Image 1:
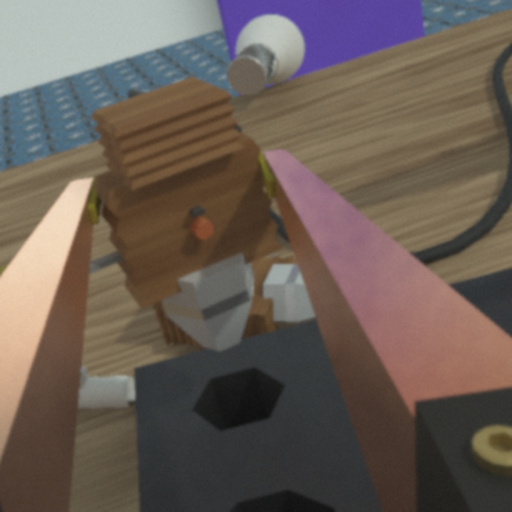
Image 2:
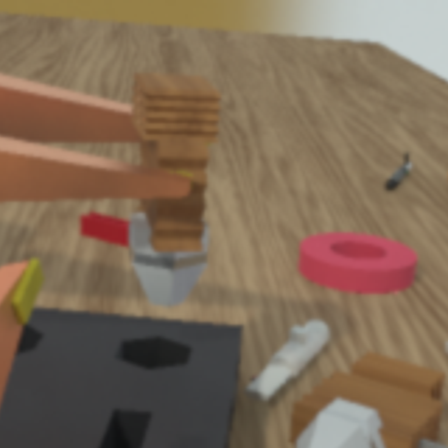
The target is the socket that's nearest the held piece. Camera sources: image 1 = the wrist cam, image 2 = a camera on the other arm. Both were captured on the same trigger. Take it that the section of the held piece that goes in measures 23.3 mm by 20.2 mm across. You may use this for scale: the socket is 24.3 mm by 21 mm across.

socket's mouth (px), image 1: (238, 397)
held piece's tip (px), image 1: (222, 338)
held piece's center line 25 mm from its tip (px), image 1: (198, 250)
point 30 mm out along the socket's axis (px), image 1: (210, 298)
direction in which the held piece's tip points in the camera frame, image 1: [0.24, 0.87, 0.42]
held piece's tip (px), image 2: (165, 300)
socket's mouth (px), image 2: (154, 352)
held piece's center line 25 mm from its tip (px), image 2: (169, 215)
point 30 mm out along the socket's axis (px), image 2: (158, 254)
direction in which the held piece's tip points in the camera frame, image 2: [-0.09, 0.93, 0.37]
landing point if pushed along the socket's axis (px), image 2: (162, 353)
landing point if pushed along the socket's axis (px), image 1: (237, 391)

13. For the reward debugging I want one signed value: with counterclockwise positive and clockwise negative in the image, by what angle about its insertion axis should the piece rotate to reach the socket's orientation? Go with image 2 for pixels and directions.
-16°

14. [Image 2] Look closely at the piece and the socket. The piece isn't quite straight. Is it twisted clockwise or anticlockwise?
anticlockwise

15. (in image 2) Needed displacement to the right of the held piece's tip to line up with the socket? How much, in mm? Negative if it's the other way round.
-2.5

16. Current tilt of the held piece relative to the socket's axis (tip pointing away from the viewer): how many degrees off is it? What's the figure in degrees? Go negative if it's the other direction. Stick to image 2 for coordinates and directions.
0

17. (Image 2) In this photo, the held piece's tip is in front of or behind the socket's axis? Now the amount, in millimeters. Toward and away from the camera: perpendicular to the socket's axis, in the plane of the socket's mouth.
0.4 mm in front
